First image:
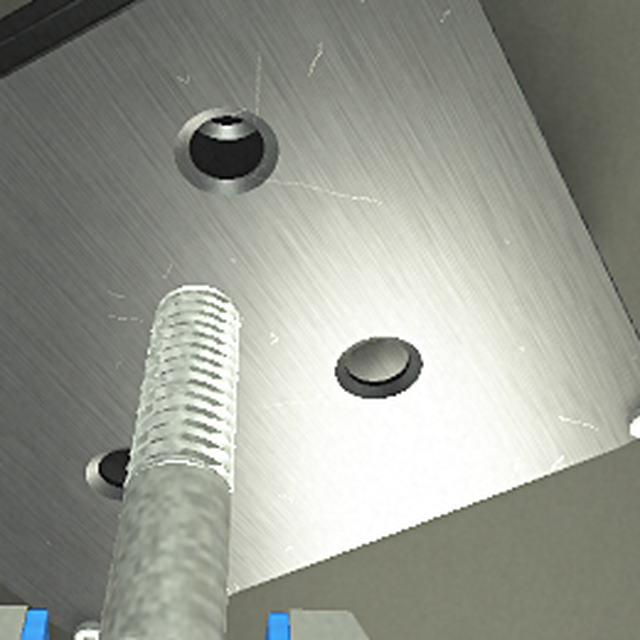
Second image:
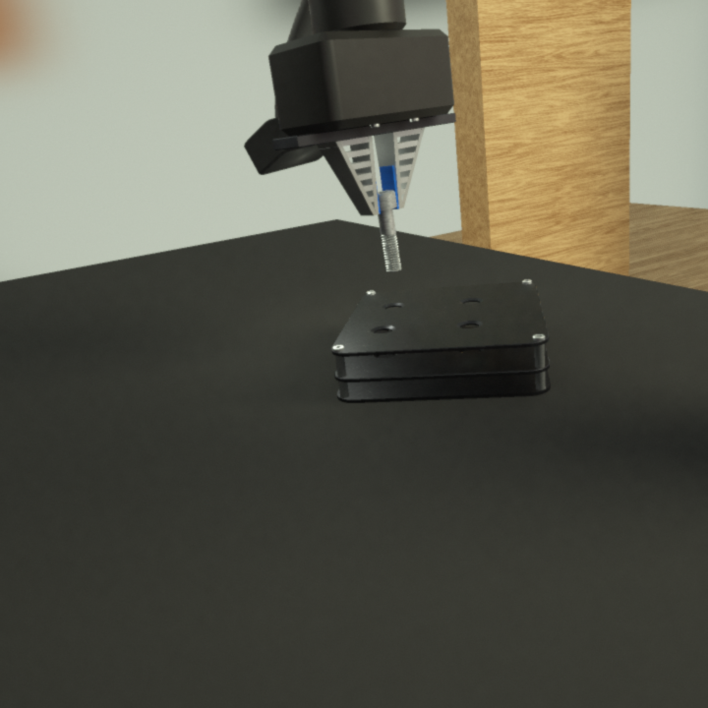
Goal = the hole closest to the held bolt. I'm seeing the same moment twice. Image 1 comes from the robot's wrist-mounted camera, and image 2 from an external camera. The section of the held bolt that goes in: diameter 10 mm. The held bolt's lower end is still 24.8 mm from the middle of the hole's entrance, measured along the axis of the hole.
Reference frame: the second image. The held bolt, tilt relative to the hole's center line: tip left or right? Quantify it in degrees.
Right, 2.9°
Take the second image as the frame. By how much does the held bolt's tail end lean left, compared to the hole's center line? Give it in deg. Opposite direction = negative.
2.9
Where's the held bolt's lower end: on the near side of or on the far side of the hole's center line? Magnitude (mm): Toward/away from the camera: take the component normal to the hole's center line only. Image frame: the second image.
Near side, 6.3 mm
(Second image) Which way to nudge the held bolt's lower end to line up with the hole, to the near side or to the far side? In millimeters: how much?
Far side, 6.3 mm
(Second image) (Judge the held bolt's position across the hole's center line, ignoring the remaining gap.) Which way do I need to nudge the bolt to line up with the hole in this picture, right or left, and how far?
Left, 2.7 mm
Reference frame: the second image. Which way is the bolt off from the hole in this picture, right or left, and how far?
Right, 2.7 mm
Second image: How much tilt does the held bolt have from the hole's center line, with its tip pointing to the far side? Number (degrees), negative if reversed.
0.5
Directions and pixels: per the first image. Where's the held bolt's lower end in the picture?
[197, 314]
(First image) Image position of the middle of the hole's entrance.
[226, 152]
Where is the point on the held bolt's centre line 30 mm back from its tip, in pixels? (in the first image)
[169, 574]
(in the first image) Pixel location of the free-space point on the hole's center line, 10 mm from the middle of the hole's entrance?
[226, 195]
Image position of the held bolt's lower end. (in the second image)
[394, 270]
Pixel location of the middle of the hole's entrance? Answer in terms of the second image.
[393, 306]
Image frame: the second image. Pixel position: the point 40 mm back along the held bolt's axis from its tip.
[384, 206]
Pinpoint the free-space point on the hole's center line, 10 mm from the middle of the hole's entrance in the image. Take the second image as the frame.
[391, 291]
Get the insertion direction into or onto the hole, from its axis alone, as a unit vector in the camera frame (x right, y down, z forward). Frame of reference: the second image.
[0.12, 0.94, 0.32]
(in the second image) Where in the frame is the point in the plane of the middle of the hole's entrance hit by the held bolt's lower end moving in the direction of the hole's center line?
[397, 308]
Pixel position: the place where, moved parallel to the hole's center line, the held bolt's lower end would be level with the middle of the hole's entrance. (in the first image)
[204, 187]
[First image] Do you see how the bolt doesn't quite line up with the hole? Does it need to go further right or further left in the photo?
It needs to go further right.
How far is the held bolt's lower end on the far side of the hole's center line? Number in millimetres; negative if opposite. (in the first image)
6.1
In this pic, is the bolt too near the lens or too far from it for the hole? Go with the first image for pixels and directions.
Too far
